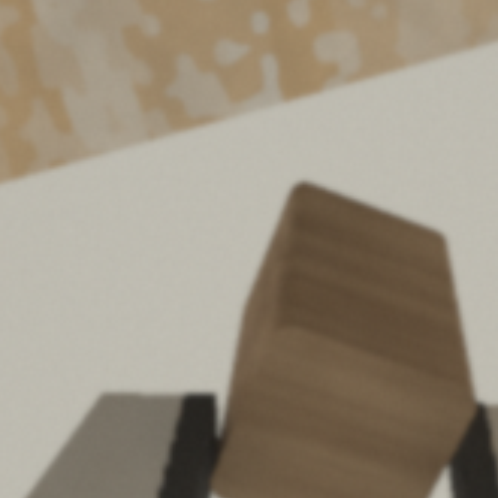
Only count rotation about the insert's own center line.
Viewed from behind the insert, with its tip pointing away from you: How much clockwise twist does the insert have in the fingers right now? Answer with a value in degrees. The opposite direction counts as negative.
+20.0
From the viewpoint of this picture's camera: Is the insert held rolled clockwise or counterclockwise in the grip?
clockwise
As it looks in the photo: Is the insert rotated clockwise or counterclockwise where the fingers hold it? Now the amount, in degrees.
clockwise, 20.0 degrees
